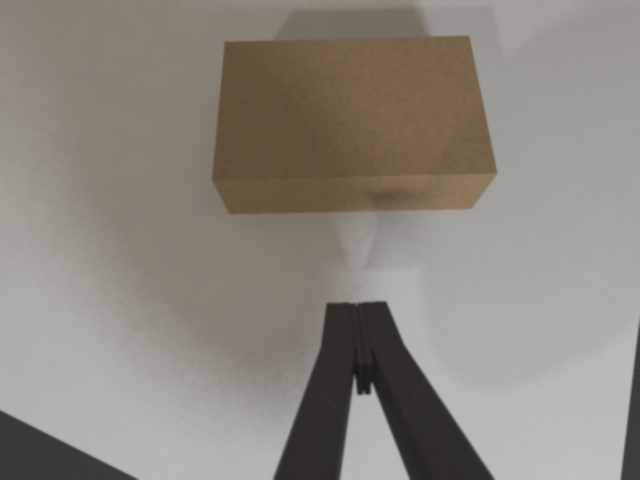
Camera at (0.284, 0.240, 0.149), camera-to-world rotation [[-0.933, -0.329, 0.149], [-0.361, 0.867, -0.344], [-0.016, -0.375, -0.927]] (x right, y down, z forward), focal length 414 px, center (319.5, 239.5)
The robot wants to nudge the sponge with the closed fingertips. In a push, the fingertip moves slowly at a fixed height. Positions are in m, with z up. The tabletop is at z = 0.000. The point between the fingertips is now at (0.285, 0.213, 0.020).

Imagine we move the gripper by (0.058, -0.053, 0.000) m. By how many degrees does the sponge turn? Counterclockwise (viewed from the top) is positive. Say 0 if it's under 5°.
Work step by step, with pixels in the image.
The push goes from (356, 317) to (257, 131).
In the image, it goes mostly up.
The center of mass is at (348, 125). Projected to the push's height, it's at (349, 114).
The push's line passes left of the center of mass.
Pushing up, left of the center of mass, turns it clockwise.
Answer: -26
